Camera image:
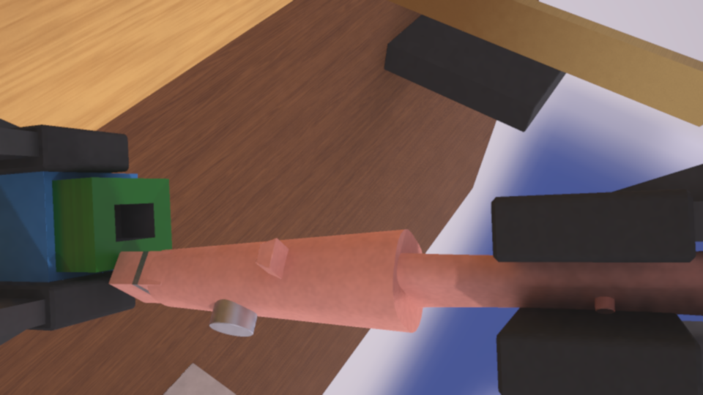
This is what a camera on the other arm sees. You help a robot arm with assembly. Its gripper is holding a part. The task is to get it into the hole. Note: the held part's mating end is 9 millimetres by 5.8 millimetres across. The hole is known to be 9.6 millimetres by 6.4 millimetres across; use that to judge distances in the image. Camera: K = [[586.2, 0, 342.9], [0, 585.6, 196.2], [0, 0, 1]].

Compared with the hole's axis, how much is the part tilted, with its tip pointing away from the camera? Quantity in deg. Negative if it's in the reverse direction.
0.1

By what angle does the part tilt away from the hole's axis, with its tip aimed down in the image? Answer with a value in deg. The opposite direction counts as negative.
0.1

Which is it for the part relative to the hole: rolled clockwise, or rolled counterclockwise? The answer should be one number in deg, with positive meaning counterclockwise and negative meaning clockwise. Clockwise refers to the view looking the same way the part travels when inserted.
-30.0

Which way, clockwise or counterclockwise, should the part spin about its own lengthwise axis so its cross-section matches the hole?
counterclockwise

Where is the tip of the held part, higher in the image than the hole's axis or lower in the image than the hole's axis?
lower

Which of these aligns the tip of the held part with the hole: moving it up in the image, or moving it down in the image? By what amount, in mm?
up, 10 mm

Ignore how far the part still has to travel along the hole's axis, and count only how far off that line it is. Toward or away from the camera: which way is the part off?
Toward the camera

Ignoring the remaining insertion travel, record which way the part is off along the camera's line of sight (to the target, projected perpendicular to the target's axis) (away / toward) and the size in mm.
Toward, 1 mm

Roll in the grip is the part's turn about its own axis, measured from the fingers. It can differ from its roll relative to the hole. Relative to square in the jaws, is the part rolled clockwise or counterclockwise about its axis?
clockwise

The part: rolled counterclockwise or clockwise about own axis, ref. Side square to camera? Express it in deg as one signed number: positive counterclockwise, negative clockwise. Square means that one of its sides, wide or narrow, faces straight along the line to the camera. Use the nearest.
-21.4

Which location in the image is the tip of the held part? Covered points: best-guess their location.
(131, 277)

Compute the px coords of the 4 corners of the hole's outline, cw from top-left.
(114, 204), (153, 202), (155, 237), (115, 242)

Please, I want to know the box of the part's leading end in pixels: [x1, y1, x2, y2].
[108, 253, 151, 301]

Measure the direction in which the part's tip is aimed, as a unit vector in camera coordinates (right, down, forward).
[-0.91, 0.05, 0.40]

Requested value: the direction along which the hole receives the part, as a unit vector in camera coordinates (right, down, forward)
[-0.92, 0.04, 0.40]

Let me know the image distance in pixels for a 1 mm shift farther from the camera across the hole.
4.1

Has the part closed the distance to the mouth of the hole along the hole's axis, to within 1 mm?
yes

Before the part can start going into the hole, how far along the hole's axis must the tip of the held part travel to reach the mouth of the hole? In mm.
0 mm

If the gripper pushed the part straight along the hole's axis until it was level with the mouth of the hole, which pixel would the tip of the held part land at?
(129, 277)
